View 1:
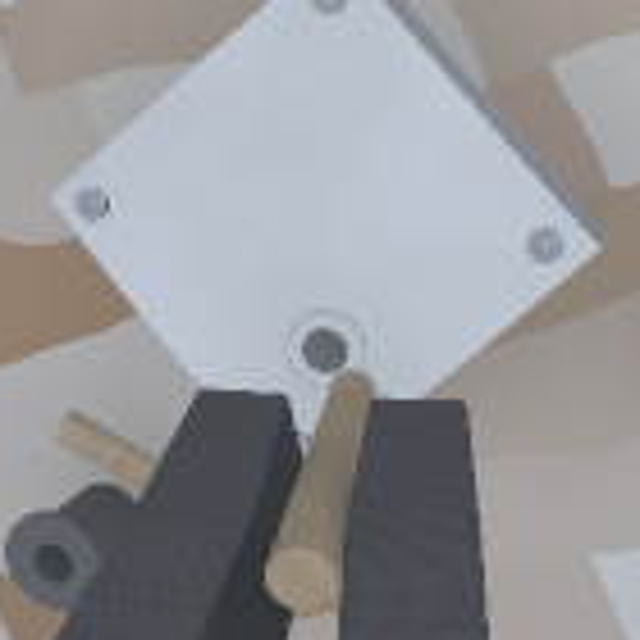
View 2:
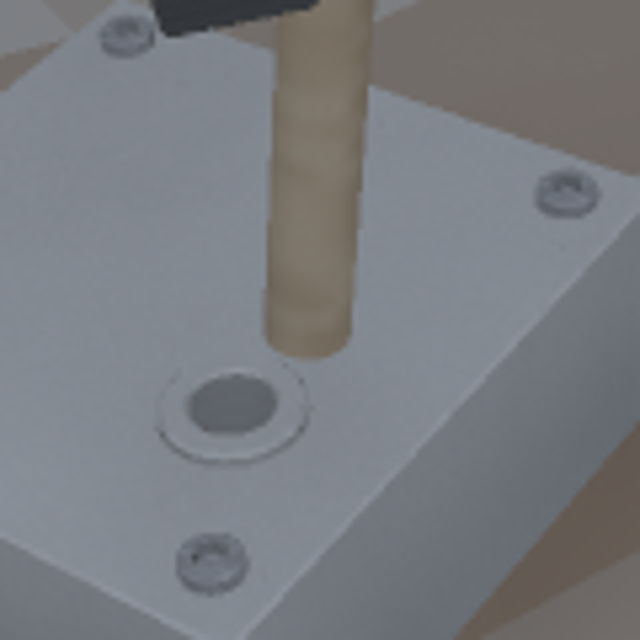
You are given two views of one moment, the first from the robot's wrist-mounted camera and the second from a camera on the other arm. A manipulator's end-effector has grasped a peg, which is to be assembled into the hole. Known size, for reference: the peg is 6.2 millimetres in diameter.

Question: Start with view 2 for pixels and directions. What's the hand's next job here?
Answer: Tilt the peg's back end 7° left, pivoting on its tip. Move the peg 6.0 mm left and 2.6 mm farther from the camera. Then guide it straight in.
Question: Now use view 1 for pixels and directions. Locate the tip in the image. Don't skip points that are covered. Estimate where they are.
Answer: (353, 391)
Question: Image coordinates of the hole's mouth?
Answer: (324, 351)
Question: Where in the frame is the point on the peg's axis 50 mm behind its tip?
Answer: (316, 521)
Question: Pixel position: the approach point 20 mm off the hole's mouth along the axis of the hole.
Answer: (290, 386)
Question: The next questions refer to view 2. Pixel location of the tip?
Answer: (307, 331)
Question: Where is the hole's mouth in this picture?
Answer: (231, 401)
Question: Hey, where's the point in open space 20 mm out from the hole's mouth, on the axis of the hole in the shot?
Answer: (203, 190)
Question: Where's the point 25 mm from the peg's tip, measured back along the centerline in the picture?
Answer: (324, 32)
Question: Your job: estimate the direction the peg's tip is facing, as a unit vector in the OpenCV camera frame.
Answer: [0.00, 0.73, 0.68]
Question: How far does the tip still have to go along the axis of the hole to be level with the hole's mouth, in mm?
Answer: 8.4 mm
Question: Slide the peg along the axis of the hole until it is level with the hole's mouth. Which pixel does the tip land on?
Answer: (315, 416)
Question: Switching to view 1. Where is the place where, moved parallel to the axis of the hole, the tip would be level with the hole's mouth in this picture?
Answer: (364, 376)
